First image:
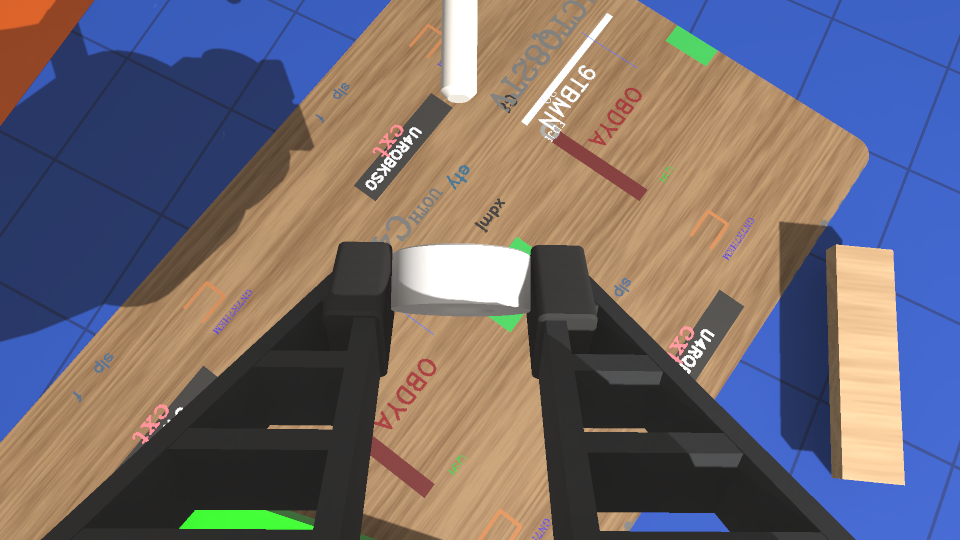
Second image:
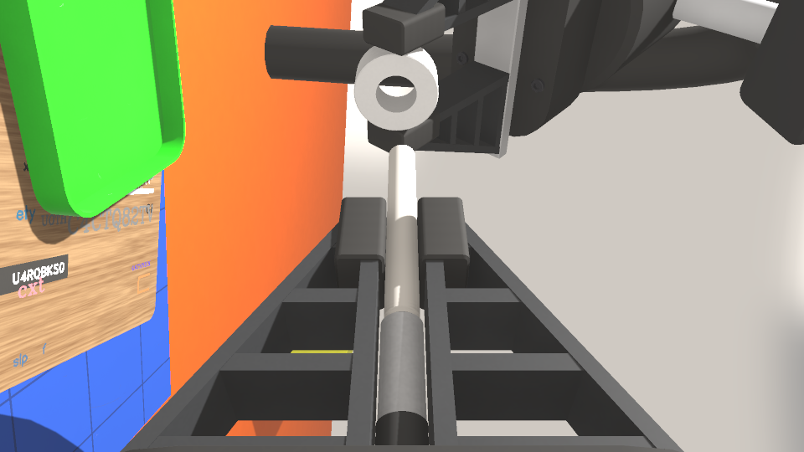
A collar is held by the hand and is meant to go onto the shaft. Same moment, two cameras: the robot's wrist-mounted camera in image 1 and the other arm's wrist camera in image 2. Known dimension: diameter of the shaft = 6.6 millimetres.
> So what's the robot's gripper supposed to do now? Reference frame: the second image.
It's lined up and straight, so push it straight on.
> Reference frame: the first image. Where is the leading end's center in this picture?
(461, 255)
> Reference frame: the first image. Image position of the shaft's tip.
(458, 98)
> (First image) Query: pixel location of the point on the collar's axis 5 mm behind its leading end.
(461, 283)
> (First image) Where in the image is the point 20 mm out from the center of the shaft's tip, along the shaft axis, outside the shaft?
(457, 206)
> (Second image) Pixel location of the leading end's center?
(396, 94)
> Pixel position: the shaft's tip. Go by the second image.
(401, 152)
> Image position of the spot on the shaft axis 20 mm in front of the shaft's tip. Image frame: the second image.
(401, 112)
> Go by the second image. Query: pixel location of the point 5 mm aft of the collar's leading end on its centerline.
(396, 86)
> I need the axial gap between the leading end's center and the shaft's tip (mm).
28.5
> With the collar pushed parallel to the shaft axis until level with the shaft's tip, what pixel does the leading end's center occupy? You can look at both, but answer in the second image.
(395, 149)
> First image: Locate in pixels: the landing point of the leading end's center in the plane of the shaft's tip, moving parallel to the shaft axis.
(463, 102)
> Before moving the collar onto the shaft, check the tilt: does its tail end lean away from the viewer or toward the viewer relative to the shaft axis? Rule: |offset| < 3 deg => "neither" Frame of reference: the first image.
neither
